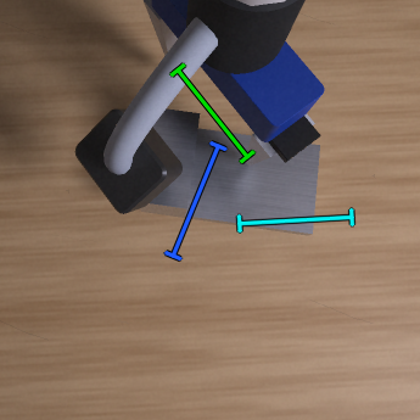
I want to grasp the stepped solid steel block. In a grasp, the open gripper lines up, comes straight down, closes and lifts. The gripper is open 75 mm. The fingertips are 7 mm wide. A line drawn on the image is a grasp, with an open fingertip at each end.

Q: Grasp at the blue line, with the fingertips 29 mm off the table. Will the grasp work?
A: No.
